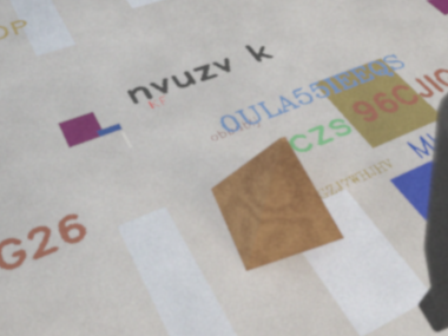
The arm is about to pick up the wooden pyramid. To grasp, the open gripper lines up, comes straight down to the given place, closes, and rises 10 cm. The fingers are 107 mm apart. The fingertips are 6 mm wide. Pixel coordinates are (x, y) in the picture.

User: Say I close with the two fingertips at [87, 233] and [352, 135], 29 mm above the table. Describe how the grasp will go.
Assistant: It's held firmly, and lifts cleanly.
